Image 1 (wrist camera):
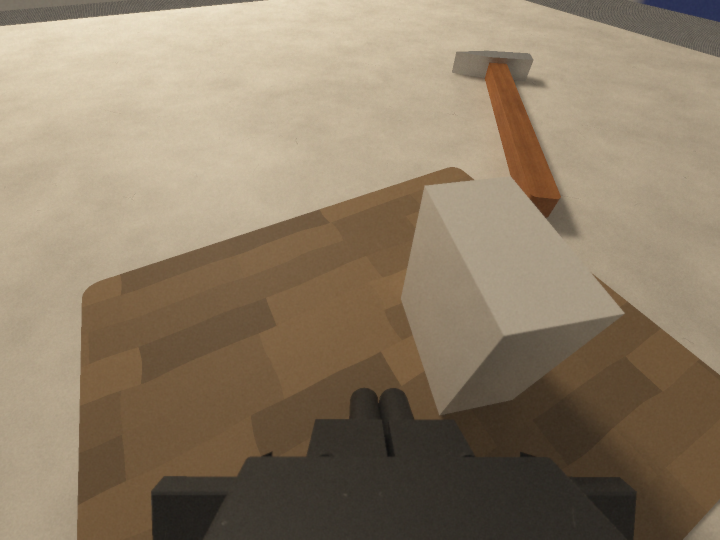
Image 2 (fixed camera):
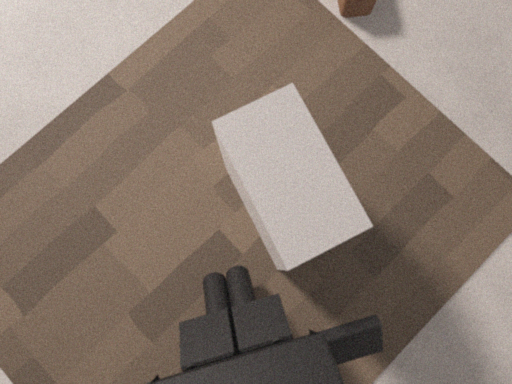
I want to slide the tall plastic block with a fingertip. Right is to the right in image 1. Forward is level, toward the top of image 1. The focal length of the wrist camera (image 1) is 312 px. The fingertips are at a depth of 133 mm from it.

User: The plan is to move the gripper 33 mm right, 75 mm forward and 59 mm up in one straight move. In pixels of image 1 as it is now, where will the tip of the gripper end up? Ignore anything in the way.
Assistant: [457, 183]

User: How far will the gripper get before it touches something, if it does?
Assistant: About 13 mm

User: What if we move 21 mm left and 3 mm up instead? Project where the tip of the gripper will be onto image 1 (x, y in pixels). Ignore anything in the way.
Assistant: [328, 404]
